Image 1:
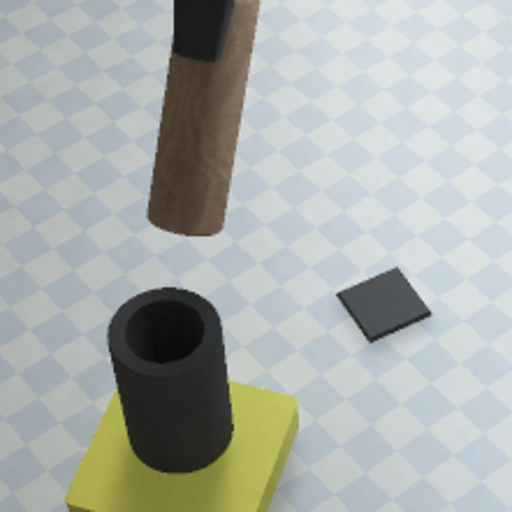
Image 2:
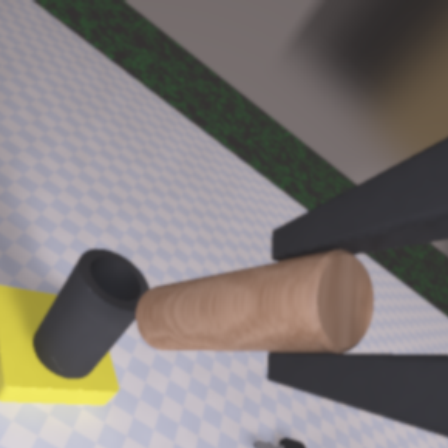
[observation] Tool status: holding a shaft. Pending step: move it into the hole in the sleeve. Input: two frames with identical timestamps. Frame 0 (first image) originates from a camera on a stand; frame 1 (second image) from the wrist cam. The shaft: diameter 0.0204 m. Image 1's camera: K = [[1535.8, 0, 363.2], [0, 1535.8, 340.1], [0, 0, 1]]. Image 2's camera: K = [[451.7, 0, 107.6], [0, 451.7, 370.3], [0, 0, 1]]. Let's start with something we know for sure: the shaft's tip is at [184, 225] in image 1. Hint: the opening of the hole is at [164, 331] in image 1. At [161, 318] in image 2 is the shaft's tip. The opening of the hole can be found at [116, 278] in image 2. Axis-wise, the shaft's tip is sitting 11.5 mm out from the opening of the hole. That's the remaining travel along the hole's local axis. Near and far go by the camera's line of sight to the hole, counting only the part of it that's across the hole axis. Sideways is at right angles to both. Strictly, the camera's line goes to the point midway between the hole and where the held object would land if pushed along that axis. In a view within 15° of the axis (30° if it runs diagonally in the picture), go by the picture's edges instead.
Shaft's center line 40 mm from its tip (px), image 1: [207, 77]

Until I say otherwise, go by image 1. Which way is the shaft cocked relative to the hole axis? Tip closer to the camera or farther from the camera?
Closer

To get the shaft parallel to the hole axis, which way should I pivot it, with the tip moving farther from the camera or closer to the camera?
Farther
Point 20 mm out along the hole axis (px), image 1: [156, 282]
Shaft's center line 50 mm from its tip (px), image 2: [294, 306]

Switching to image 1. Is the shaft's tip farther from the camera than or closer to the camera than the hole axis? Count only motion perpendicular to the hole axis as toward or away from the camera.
Farther
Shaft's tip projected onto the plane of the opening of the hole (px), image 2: [142, 339]
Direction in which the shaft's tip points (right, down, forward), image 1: [-0.19, 0.93, 0.33]

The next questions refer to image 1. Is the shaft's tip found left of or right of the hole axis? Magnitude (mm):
Right, 9.2 mm

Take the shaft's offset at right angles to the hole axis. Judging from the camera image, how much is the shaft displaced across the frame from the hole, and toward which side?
9.2 mm toward the right
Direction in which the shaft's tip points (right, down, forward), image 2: [-0.49, -0.05, 0.87]
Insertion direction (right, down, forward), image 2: [-0.47, 0.53, 0.71]
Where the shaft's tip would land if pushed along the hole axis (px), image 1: [188, 253]
